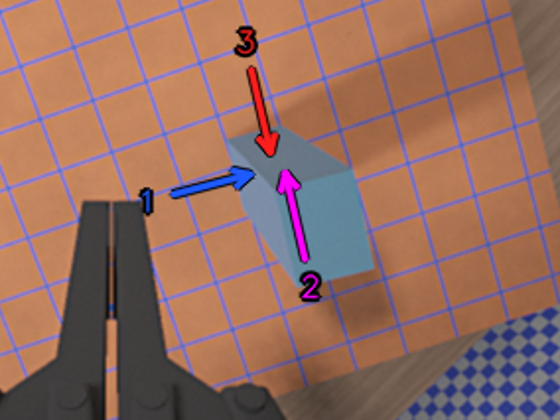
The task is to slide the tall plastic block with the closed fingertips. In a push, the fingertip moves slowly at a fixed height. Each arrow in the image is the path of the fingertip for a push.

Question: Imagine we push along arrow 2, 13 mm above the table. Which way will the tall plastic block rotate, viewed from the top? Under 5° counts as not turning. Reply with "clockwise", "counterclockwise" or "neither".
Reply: counterclockwise

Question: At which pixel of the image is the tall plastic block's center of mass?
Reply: (288, 193)

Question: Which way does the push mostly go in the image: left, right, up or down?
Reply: up
